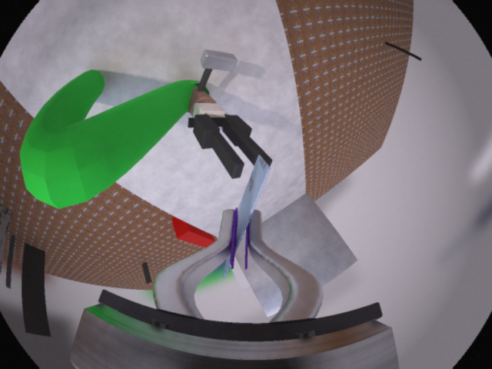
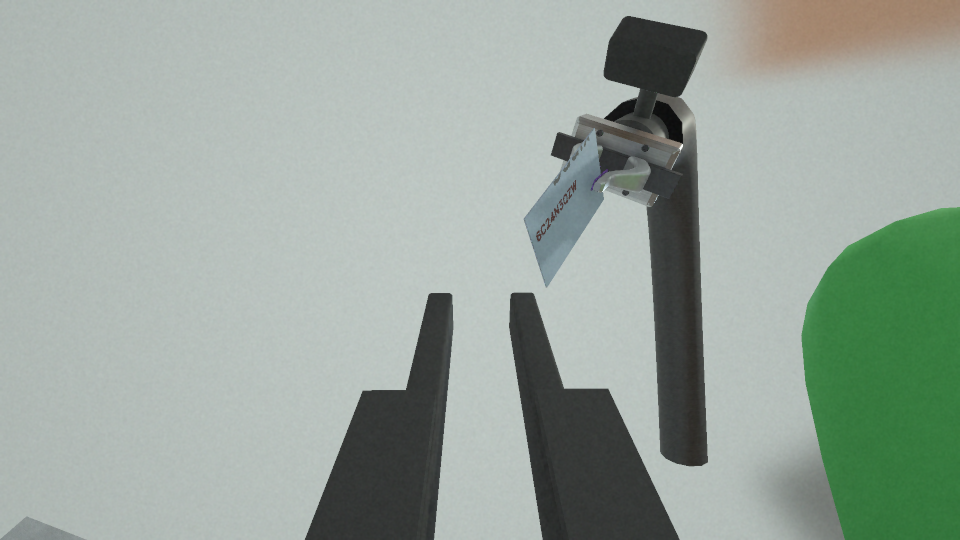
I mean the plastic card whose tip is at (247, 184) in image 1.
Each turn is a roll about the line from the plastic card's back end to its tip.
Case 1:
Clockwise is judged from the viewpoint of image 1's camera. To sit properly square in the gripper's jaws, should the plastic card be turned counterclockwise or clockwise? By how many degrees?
20° counterclockwise
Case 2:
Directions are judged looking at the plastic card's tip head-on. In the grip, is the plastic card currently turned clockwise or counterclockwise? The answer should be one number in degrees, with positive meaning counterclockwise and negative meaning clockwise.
20
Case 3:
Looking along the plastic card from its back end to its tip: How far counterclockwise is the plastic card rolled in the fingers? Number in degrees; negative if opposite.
-20
